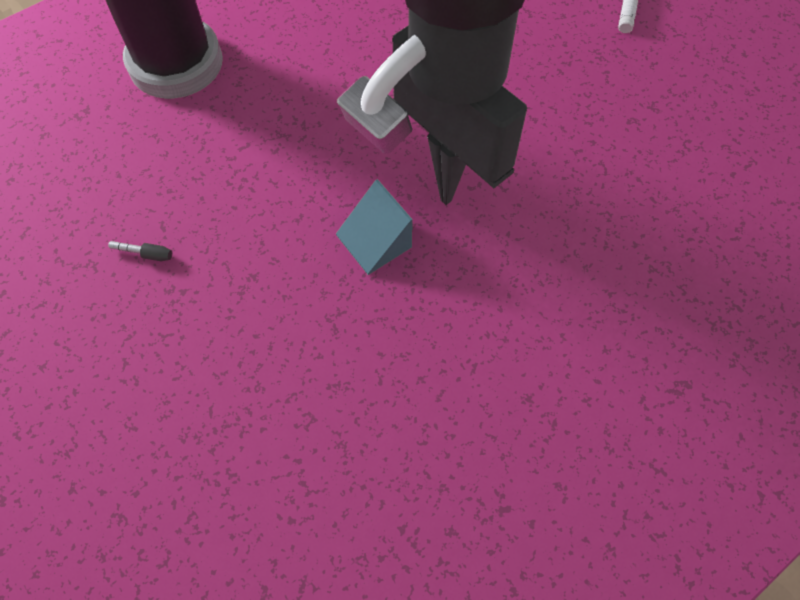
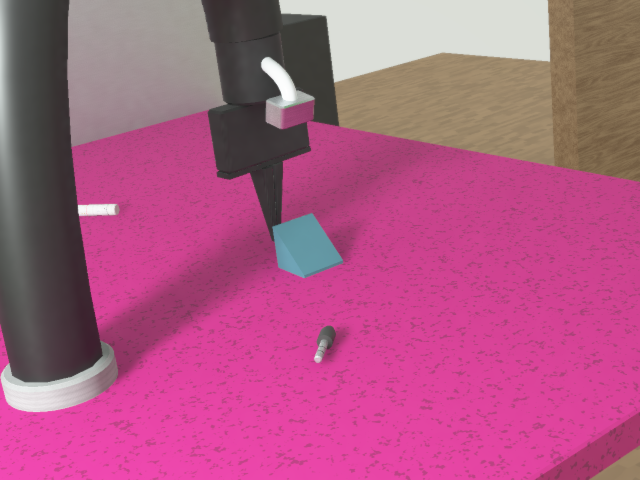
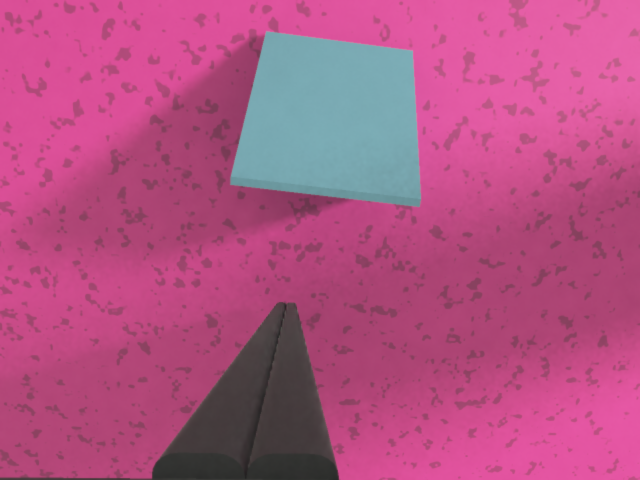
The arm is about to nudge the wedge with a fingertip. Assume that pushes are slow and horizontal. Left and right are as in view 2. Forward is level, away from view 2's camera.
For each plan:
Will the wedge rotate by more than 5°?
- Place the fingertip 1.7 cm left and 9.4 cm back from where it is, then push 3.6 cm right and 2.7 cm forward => No.
